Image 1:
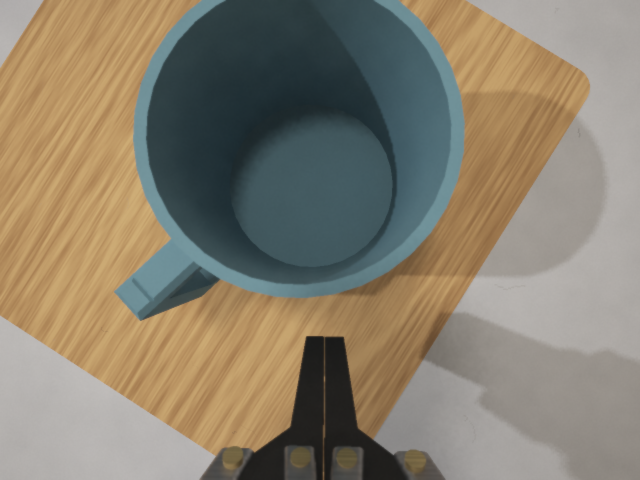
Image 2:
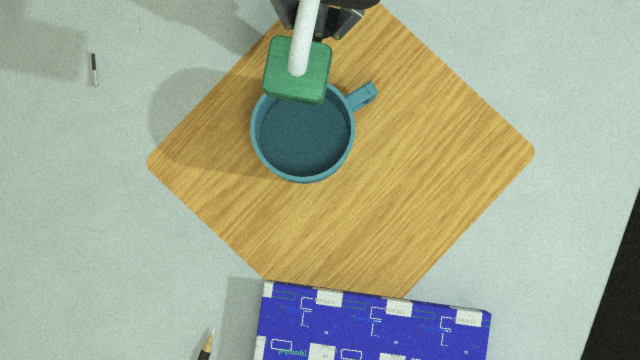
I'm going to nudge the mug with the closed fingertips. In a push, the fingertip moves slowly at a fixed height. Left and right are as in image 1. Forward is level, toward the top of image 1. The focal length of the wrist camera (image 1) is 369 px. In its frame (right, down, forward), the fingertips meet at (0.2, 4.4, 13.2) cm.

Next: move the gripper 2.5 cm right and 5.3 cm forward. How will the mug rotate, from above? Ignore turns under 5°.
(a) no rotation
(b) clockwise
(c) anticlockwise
c

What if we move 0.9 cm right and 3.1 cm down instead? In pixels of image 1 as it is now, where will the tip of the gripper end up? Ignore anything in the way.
(346, 342)

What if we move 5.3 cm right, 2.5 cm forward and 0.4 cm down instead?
(470, 292)

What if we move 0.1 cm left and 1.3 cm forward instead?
(320, 326)

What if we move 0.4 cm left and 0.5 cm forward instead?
(313, 350)
